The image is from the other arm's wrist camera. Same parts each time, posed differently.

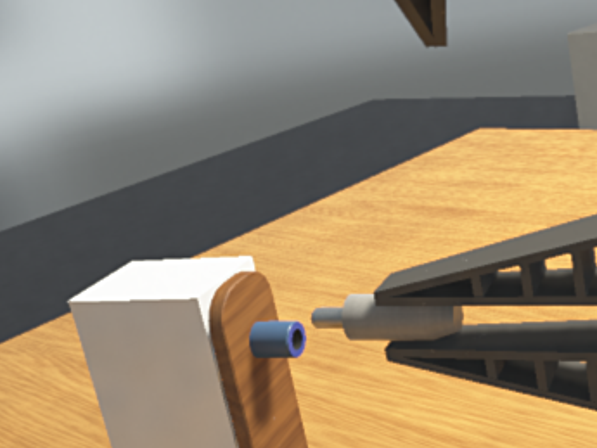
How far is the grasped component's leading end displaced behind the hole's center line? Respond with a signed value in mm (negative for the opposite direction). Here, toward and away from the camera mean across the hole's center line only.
-7.6

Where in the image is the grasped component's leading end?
(314, 318)

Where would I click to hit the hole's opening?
(297, 339)

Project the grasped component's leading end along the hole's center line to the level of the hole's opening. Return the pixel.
(283, 318)

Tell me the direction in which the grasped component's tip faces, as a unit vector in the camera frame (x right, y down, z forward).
[-0.94, 0.08, 0.33]

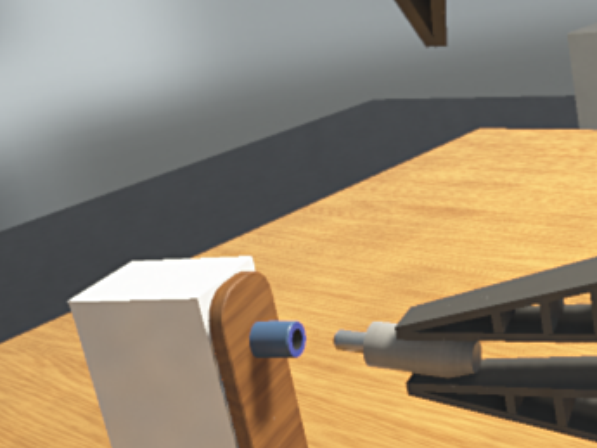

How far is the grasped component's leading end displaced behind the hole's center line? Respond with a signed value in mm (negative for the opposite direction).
0.1

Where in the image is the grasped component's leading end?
(336, 339)

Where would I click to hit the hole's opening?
(297, 339)

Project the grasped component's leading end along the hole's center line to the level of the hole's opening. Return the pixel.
(297, 339)

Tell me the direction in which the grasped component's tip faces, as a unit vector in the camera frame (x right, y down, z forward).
[-0.93, -0.04, 0.36]

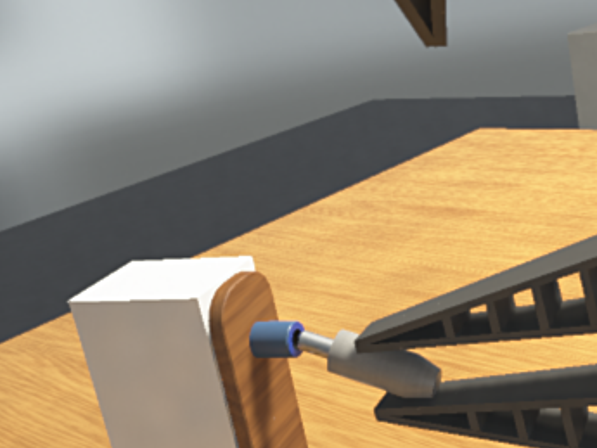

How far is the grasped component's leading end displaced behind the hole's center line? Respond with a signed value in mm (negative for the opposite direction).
0.2

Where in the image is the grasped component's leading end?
(300, 339)

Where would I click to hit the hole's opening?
(297, 339)

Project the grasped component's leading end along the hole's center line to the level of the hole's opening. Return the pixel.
(297, 339)

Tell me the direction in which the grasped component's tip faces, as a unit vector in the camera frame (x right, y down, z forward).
[-0.94, -0.24, 0.24]

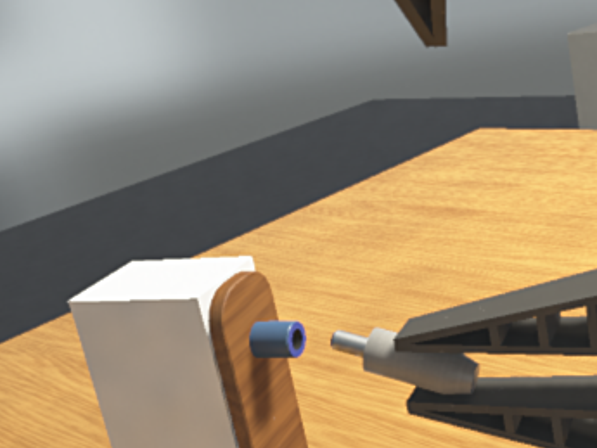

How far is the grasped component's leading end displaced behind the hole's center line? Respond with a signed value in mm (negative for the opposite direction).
0.0

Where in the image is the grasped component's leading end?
(333, 338)

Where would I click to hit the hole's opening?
(297, 339)

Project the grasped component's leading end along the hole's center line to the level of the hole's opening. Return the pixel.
(297, 339)

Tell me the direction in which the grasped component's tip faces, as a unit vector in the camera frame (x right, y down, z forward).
[-0.95, -0.21, 0.24]

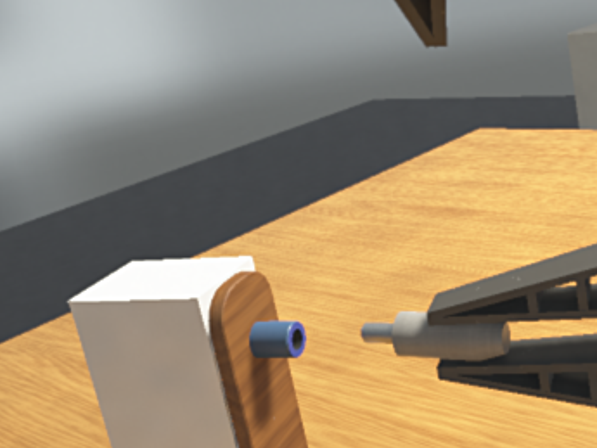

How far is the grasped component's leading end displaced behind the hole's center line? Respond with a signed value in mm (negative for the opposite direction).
3.4

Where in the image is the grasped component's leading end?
(363, 332)

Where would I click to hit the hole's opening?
(297, 339)

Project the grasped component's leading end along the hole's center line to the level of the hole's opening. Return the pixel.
(303, 333)

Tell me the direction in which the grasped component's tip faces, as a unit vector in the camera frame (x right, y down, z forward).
[-0.94, 0.03, 0.34]

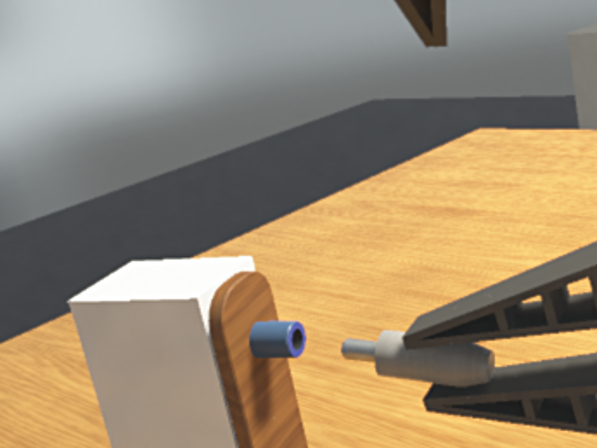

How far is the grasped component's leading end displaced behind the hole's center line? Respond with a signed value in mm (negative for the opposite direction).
-2.4

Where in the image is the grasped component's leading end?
(344, 348)

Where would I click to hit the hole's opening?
(297, 339)

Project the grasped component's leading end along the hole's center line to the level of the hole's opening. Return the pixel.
(292, 348)

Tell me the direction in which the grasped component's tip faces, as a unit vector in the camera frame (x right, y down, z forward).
[-0.96, -0.05, 0.28]

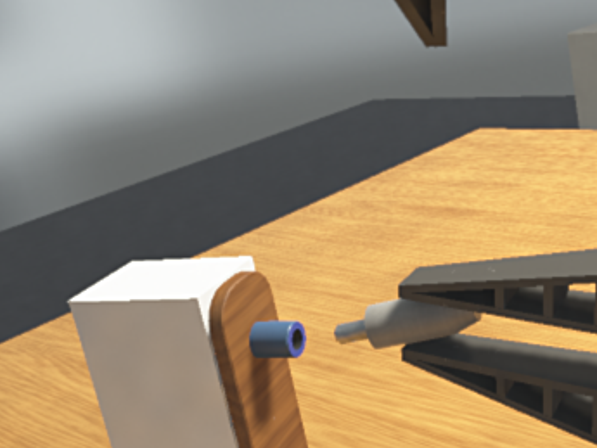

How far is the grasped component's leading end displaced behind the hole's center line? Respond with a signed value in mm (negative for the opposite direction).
0.7

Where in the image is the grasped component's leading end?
(337, 335)

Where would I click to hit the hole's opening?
(297, 339)

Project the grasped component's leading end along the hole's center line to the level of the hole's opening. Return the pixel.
(298, 335)

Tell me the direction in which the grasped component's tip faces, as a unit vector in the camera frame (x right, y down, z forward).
[-0.93, 0.24, 0.29]

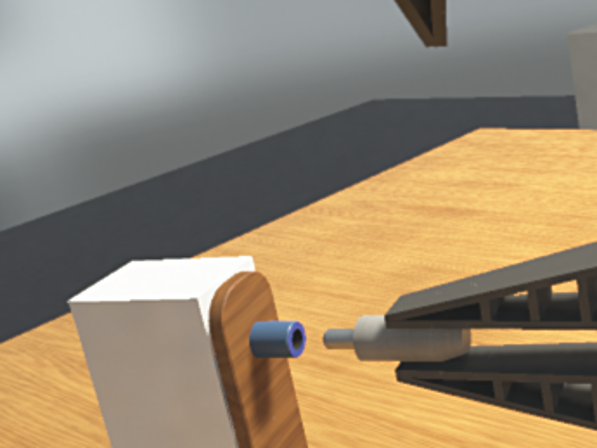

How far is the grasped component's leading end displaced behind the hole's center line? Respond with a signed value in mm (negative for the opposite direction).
0.0

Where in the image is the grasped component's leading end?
(326, 339)

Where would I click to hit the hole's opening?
(297, 339)

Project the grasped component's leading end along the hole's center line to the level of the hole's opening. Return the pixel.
(297, 339)

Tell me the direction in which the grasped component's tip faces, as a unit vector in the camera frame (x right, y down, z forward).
[-0.94, 0.08, 0.33]
